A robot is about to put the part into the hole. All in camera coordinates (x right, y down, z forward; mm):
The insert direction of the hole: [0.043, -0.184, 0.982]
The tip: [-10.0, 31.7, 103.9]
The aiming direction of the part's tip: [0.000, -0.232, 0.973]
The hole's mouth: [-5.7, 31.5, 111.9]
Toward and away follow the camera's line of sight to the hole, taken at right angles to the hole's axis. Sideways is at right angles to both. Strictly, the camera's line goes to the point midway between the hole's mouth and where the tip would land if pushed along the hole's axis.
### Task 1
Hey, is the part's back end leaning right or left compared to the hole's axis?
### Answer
Right
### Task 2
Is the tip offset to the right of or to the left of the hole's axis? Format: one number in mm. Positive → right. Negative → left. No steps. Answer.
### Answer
-4
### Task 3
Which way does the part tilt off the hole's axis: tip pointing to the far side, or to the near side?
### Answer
Near side
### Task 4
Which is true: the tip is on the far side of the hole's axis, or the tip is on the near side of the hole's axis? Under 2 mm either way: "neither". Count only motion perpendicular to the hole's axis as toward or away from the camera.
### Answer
neither
